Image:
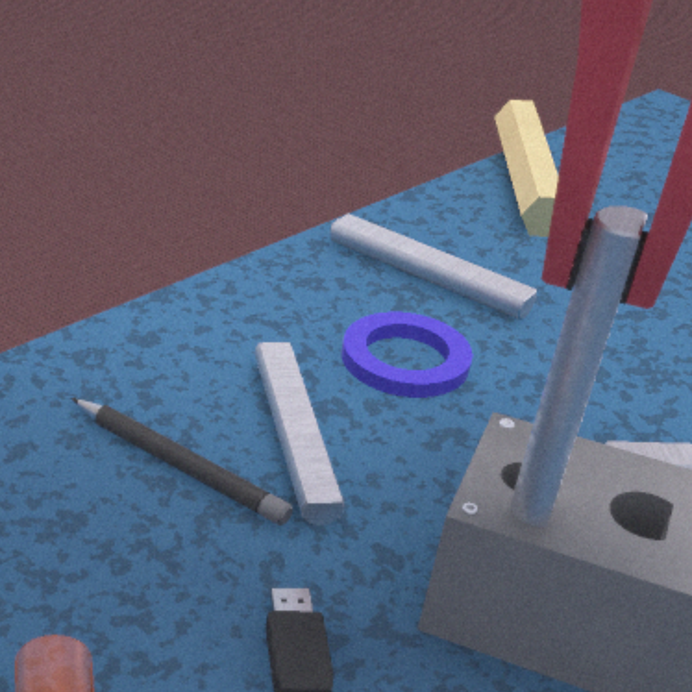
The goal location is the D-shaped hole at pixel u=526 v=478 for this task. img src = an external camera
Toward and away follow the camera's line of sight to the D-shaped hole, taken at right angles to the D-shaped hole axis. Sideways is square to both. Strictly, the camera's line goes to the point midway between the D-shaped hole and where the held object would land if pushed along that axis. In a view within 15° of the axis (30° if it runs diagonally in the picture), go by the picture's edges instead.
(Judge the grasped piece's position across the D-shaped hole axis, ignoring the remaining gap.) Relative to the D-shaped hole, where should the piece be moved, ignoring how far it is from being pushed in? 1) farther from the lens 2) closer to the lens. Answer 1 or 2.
1
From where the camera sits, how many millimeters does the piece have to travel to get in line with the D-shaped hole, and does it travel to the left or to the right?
5.2 mm, to the left
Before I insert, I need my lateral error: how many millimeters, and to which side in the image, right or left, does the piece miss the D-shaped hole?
5.2 mm, right
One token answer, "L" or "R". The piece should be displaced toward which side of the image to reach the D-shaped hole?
L
